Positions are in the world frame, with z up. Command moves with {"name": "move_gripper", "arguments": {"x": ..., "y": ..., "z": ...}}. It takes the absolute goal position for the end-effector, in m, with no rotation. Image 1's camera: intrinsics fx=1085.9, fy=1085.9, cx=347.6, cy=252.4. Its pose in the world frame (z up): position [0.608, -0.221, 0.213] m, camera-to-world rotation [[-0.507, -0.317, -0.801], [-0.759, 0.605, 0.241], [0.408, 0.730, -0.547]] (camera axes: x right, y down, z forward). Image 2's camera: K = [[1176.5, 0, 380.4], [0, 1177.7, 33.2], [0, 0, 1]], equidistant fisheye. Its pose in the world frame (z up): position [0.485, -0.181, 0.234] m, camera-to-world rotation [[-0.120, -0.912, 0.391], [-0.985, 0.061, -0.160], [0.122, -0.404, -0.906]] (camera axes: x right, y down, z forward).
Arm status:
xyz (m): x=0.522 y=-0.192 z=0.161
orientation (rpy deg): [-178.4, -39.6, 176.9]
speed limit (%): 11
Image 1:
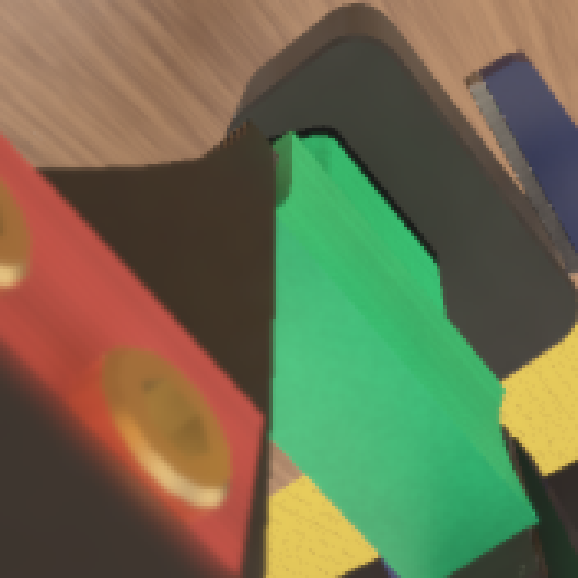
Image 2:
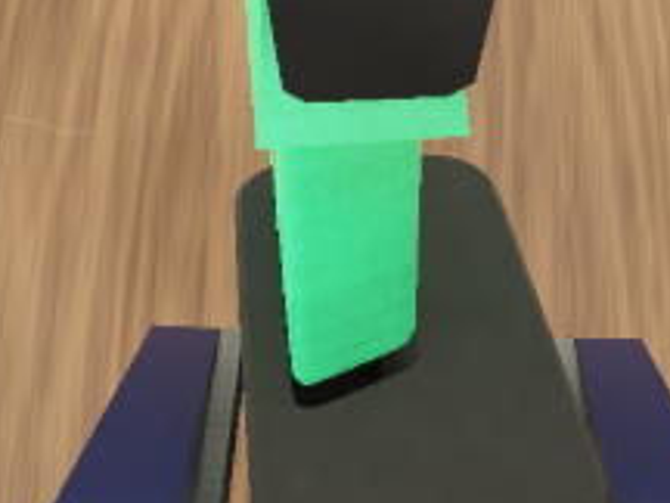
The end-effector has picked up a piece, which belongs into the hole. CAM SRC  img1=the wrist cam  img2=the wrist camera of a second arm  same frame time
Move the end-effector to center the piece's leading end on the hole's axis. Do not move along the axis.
{"name": "move_gripper", "arguments": {"x": 0.522, "y": -0.192, "z": 0.161}}
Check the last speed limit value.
11%
